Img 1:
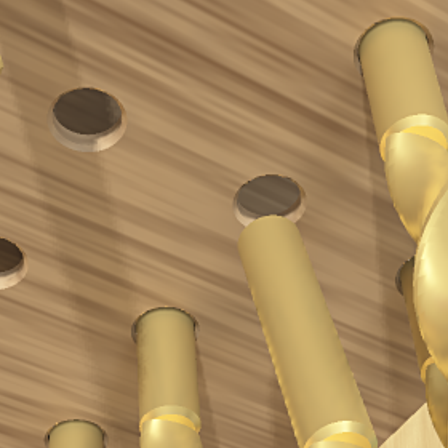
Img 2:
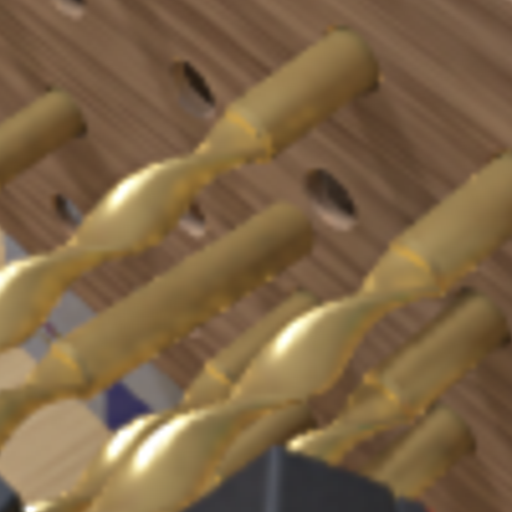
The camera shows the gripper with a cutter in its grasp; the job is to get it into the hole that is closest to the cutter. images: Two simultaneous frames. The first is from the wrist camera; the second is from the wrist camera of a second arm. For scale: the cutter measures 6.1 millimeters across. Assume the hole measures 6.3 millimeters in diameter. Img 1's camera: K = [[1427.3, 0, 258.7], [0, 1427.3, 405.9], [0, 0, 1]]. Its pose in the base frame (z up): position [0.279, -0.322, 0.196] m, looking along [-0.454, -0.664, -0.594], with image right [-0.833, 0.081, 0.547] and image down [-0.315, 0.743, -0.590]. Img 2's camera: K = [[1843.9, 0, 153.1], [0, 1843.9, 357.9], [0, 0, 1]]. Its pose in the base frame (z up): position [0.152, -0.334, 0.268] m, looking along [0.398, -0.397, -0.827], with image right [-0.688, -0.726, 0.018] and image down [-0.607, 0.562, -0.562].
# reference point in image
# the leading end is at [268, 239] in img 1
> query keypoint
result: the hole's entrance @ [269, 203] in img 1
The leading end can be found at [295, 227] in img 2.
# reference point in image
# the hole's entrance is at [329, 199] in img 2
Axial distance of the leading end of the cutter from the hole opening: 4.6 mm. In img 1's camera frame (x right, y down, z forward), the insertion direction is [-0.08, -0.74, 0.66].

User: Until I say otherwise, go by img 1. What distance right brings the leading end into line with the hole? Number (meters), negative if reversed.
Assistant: +0.0006

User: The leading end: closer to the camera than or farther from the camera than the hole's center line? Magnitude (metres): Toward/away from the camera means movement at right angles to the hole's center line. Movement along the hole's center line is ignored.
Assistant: Farther, 0.0004 m

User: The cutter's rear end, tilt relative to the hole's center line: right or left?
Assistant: Right

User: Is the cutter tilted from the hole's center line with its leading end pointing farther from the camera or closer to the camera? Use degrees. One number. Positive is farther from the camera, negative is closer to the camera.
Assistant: +7

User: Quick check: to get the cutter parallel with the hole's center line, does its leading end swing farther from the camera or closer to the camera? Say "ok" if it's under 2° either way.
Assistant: Closer
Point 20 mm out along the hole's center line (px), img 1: [289, 352]
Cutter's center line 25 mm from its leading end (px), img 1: [325, 408]
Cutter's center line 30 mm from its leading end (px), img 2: [73, 370]
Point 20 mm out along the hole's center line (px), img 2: [184, 310]
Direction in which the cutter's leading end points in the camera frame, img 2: [0.70, -0.47, 0.54]
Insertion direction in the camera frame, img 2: [0.73, -0.56, 0.40]
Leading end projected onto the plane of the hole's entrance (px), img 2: [327, 202]
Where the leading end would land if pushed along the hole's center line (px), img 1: [264, 207]
